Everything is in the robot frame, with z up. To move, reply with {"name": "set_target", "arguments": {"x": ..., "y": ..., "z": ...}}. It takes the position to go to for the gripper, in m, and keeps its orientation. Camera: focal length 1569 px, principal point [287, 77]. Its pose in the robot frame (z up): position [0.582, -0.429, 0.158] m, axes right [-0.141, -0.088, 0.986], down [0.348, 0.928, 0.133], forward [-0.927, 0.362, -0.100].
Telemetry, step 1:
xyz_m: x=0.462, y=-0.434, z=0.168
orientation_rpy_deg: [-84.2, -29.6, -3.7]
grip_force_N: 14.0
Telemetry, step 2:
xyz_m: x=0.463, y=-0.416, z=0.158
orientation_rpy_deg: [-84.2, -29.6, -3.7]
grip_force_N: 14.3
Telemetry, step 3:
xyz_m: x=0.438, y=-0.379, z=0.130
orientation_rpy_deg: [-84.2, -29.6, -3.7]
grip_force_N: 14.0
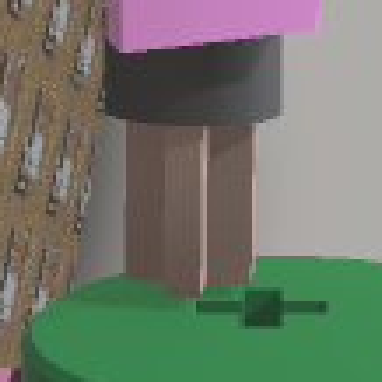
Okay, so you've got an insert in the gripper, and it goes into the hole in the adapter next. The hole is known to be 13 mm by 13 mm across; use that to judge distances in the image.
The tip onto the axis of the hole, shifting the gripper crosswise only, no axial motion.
{"name": "set_target", "arguments": {"x": 0.441, "y": -0.381, "z": 0.138}}
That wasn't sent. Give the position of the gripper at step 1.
x=0.462, y=-0.434, z=0.168
